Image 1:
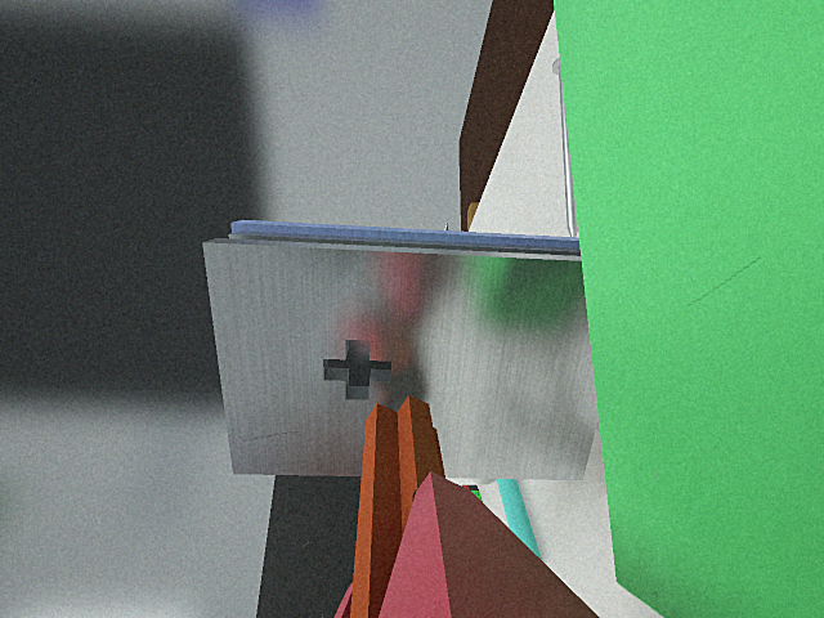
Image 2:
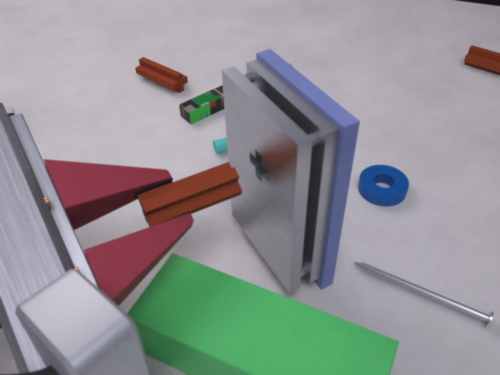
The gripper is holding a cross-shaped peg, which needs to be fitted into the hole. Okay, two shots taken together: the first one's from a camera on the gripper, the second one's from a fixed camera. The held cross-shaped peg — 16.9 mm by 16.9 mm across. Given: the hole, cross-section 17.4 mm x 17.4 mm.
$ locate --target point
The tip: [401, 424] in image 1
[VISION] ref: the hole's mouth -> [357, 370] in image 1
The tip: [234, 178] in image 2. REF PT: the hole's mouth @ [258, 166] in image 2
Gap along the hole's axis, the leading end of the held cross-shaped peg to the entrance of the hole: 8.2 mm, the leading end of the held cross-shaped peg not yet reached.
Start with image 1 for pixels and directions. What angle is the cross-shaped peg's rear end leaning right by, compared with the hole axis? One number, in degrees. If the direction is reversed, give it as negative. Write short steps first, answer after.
Tip at [401, 424]
20 mm back along its center line: [405, 492]
If it were straight, that would be at [402, 488]
The difference has a component of 3.5 px right
At about 5.06 px/mm, that's 3.5 / 5.06 = 0.7 mm
Its rear end leans asin(0.7 / 20) = 2° that way, so its tip points left
Answer: 2

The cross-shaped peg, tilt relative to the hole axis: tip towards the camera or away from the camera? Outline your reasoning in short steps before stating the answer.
If it were straight, the cross-shaped peg would be seen about 37° from end-on
It's seen about 40° from end-on
Its rear end leans 40 - 37 = 3° away from the camera, so its tip points towards the camera
Answer: Towards

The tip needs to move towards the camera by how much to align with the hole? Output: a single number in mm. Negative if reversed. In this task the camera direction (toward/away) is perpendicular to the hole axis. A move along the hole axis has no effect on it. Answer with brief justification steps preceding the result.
Image 1: tip at [401, 424], hole at [357, 370]
Image 2: tip at [234, 178], hole at [258, 166]
Let g be the gap along the axis, d the offset away from image 1's camera, and s the offset to the right in image 1
s ≈ 12.4 mm
In image 1 it looks 10.8 mm out along the axis: 0.49 g + 0.86 d - 0.11 s = 10.8
In image 2 it looks 13.3 mm out along the axis: 0.93 g + 0.24 d + 0.28 s = 13.3
Solving: g = 8.1 mm, d = 9.5 mm
Answer: 9.5

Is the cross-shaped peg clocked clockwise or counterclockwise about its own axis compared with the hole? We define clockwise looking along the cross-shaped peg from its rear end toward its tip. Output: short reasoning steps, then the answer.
Across its tip, its midline runs from [371, 411] to [430, 436]
Matched to the hole, that would run from [367, 424] to [435, 424]
So it's rolled about 27° clockwise
Answer: Clockwise

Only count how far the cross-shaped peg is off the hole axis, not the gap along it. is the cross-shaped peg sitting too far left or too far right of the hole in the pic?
too far right

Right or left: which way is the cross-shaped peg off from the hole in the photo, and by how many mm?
Right, 12.4 mm
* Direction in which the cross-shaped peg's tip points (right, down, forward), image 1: [-0.06, -0.38, 0.92]
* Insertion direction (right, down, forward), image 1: [-0.03, -0.33, 0.94]
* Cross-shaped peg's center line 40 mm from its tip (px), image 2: [159, 206]
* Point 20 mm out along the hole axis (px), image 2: [221, 181]
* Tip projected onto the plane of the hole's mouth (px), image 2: [249, 172]
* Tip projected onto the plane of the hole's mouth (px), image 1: [401, 405]

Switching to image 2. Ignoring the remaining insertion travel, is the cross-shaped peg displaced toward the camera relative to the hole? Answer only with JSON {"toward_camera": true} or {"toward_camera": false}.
{"toward_camera": false}
